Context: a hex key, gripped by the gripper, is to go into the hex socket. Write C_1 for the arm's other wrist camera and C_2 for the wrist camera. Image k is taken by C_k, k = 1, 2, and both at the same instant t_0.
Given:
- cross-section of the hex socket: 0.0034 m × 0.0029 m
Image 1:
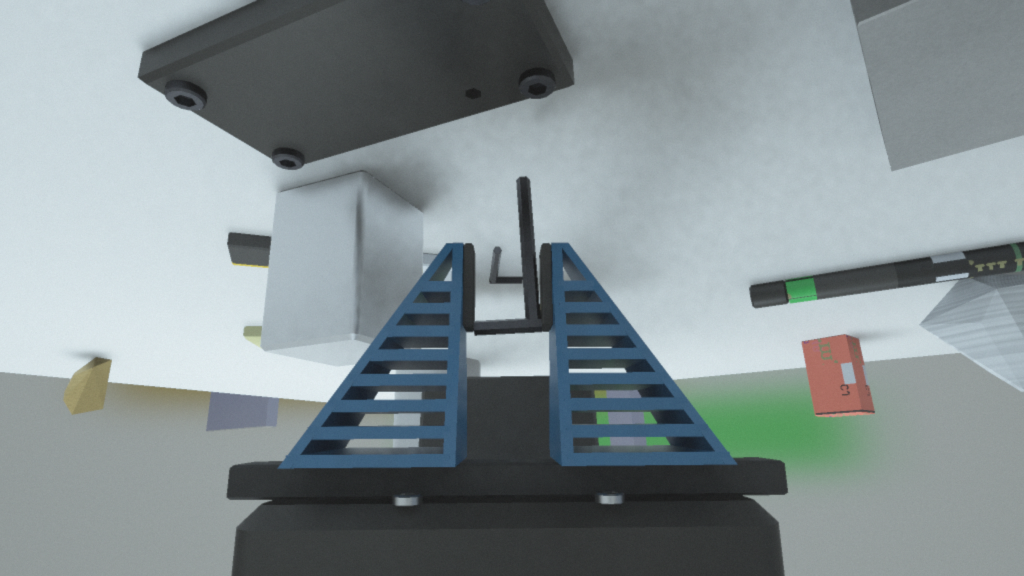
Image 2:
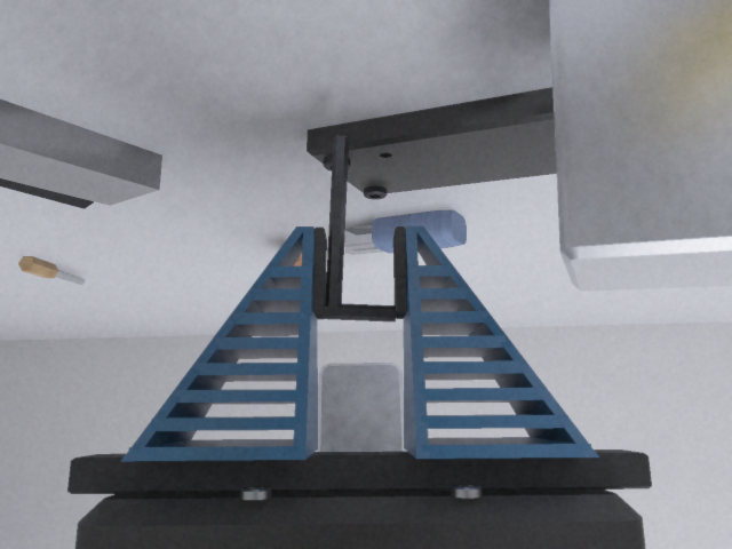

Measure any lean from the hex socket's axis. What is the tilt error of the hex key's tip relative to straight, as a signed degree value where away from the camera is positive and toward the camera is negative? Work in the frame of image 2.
-4°

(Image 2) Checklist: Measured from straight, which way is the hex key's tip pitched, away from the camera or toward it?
The tip is pitched 4° toward the camera.

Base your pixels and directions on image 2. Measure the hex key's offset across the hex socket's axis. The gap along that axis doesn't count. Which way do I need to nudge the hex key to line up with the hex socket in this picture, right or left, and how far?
Right, 9.7 mm

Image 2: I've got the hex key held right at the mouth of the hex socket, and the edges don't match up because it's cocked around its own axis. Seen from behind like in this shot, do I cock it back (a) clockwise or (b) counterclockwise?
b

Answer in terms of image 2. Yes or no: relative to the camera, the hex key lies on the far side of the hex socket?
No
